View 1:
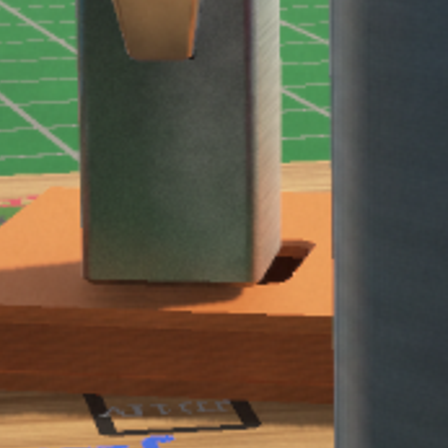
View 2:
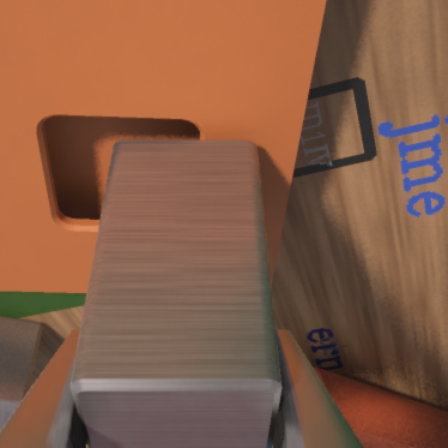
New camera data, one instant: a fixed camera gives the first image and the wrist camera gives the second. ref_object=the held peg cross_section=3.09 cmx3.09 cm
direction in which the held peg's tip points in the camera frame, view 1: [0.03, 0.97, 0.26]

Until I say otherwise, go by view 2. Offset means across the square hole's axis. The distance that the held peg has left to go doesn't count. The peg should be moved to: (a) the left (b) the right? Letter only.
a

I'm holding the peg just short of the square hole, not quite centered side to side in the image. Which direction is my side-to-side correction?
Leftward.
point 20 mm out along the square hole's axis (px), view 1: (201, 149)
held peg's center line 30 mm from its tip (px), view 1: (181, 97)
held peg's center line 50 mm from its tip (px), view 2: (179, 399)
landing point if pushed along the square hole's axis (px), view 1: (183, 277)
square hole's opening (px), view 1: (203, 259)
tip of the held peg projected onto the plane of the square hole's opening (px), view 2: (186, 183)
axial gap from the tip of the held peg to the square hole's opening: 2 mm
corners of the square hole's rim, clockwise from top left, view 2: (38, 117), (201, 123), (195, 231), (57, 227)

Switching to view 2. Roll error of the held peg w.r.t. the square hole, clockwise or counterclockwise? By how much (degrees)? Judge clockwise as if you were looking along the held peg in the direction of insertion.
counterclockwise, 3 degrees
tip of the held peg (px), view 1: (183, 267)
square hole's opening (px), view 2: (123, 179)
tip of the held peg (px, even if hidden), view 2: (186, 188)
